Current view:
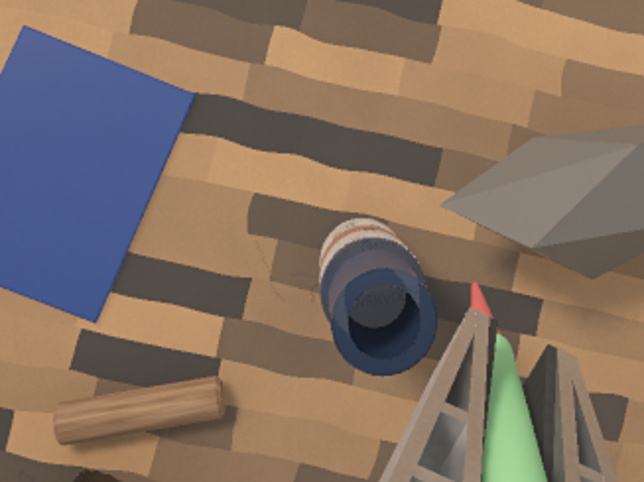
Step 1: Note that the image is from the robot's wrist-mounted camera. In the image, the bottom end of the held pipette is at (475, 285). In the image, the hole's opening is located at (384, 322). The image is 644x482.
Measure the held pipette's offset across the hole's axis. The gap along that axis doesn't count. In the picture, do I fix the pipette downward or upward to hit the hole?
Fix it downward in the picture.
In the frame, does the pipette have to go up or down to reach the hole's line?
It has to go down in the frame.
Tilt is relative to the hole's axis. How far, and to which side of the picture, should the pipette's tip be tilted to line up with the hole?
4° to the left
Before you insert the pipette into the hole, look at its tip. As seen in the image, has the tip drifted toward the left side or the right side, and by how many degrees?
The right side, 4 degrees
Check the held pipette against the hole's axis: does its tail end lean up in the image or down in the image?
down
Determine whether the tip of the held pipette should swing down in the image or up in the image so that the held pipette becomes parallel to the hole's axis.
down
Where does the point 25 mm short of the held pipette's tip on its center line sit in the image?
(483, 325)
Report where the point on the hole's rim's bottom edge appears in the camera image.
(384, 359)
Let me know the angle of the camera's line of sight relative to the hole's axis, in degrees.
8°
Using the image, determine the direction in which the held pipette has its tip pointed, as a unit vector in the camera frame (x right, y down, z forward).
[-0.05, -0.02, 1.00]
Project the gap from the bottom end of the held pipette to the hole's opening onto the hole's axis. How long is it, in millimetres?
Can't tell exactly from nearly end-on: probably 12 to 35 mm. A side view would help.
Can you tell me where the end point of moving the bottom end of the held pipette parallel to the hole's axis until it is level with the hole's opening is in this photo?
(463, 274)
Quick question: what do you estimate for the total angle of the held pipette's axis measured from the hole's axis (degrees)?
8°
